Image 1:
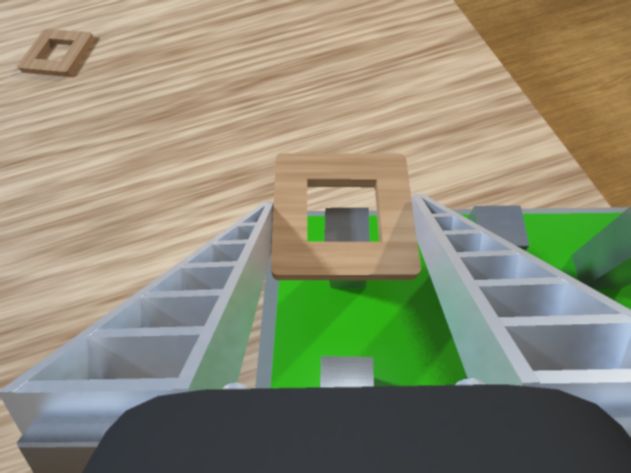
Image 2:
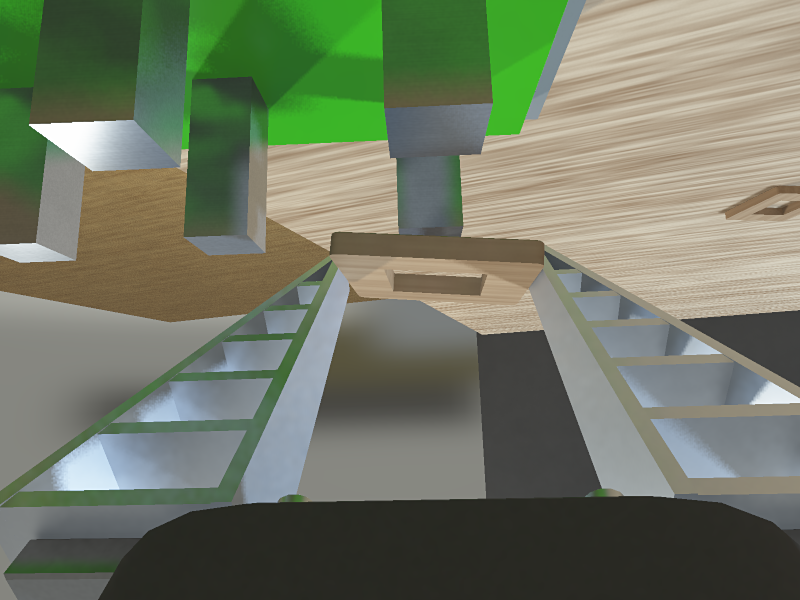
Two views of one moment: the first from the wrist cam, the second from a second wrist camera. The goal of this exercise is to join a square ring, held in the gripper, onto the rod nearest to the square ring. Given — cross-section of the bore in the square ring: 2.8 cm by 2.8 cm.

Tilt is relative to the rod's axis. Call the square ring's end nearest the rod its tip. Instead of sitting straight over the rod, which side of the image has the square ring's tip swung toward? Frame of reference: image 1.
Left
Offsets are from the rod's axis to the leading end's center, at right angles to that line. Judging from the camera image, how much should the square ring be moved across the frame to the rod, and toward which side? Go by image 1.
1.7 mm toward the right
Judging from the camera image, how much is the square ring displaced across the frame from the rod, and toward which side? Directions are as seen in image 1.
1.7 mm toward the left
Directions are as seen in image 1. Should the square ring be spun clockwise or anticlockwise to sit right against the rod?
clockwise
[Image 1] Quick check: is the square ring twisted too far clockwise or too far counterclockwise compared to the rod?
counterclockwise
